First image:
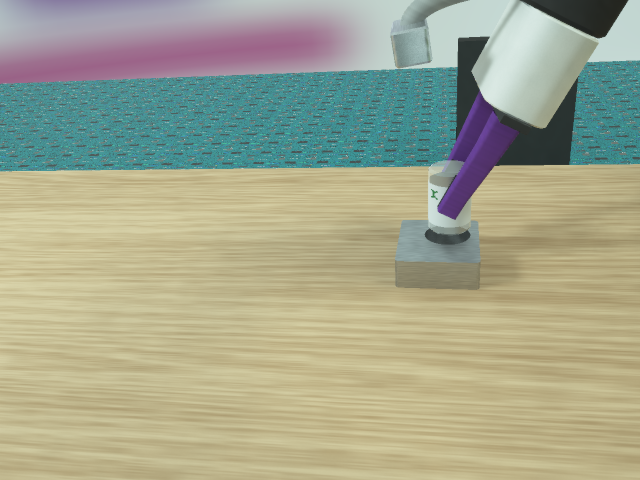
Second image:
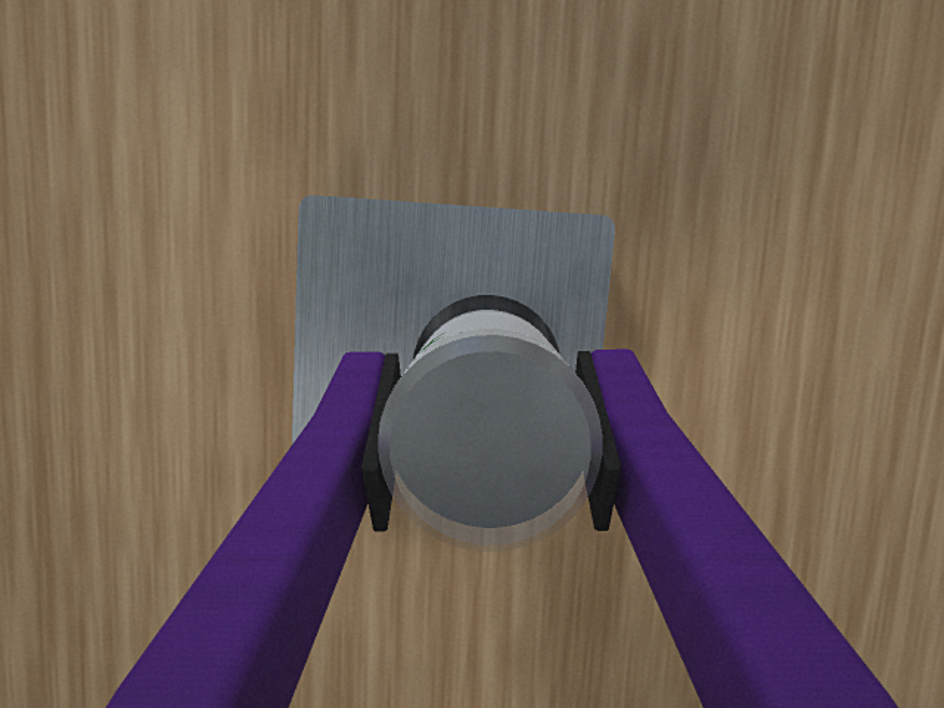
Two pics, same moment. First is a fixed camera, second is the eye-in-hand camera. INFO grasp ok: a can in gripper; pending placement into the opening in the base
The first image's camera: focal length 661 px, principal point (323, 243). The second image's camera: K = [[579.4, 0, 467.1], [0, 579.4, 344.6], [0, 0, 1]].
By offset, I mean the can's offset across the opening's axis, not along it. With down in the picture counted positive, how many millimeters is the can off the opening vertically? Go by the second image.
1 mm
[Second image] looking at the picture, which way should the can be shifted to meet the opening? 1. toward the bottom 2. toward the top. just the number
2
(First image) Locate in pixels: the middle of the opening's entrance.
(447, 234)
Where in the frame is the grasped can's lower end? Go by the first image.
(449, 227)
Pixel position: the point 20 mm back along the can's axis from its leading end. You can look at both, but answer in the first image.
(449, 203)
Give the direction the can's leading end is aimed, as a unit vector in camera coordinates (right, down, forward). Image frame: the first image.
[0.07, 0.89, 0.45]
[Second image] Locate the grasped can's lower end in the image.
(487, 380)
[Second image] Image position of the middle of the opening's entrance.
(486, 369)
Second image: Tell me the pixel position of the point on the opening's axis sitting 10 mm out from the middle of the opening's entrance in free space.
(487, 377)
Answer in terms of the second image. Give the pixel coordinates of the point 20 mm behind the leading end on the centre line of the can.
(488, 401)
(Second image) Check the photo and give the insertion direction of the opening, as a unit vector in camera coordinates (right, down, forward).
[0.02, -0.14, 0.99]
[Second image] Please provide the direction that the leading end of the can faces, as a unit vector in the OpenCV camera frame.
[0.03, -0.14, 0.99]
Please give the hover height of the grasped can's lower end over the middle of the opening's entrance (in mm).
6 mm
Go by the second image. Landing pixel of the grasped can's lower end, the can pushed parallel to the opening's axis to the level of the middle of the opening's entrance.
(486, 375)
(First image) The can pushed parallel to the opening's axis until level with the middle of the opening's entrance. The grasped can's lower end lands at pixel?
(449, 234)
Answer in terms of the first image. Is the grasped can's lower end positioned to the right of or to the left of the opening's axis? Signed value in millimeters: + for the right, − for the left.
1
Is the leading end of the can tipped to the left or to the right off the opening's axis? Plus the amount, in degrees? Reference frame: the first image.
0°
